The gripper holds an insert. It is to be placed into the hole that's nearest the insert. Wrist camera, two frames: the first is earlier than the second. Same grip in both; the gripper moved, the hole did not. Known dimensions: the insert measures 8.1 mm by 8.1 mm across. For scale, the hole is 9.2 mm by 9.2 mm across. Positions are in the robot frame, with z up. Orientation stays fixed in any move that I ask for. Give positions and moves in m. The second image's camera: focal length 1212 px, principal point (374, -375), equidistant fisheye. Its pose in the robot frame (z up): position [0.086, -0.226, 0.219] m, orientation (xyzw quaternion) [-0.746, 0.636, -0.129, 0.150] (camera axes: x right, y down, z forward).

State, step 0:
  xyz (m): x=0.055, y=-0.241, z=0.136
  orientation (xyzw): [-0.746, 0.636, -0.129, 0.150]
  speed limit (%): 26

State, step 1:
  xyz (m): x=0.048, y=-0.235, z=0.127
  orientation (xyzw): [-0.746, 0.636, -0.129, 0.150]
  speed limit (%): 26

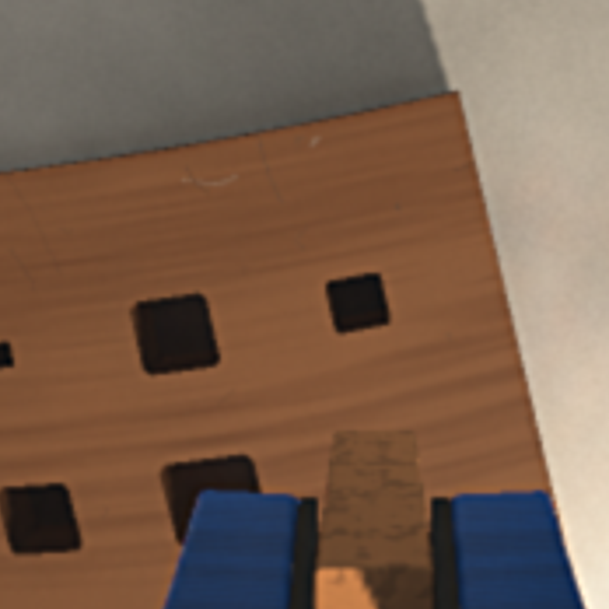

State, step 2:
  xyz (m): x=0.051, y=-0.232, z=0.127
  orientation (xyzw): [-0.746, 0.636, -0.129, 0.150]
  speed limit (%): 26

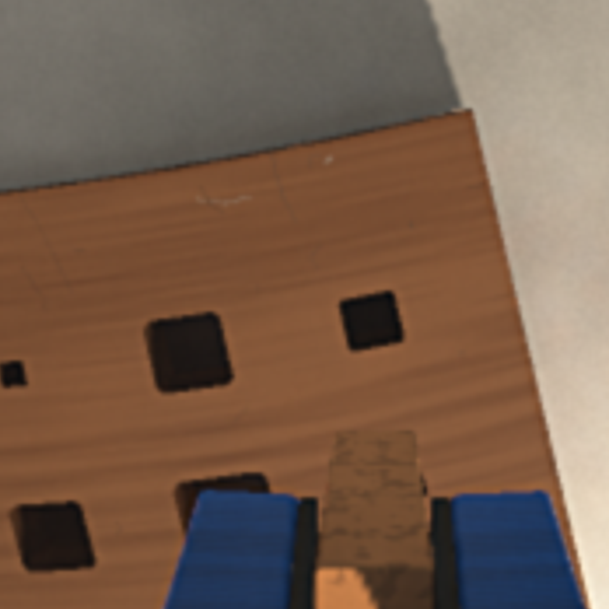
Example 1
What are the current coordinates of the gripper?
x=0.051, y=-0.232, z=0.127

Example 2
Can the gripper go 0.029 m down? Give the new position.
x=0.051, y=-0.232, z=0.098
